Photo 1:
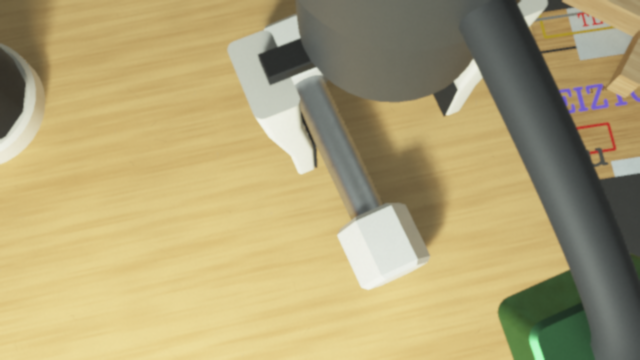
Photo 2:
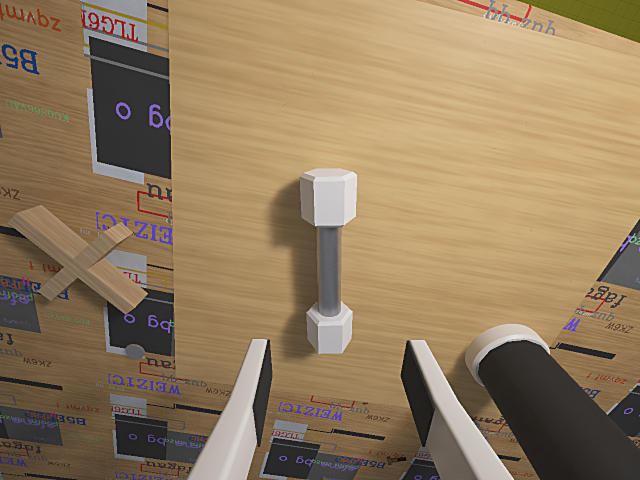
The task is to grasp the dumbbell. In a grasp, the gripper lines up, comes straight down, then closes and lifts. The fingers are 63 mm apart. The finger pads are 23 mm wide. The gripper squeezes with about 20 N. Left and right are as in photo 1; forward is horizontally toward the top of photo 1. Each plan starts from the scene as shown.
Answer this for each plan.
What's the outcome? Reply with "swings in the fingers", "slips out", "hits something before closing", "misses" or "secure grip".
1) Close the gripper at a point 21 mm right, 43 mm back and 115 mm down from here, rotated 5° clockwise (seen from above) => misses
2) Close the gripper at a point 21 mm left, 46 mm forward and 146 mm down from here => secure grip
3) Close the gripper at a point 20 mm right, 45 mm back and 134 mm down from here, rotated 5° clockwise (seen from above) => slips out
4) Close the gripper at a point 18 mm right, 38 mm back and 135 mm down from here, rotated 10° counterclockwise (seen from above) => slips out
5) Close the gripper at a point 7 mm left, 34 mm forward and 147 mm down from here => secure grip
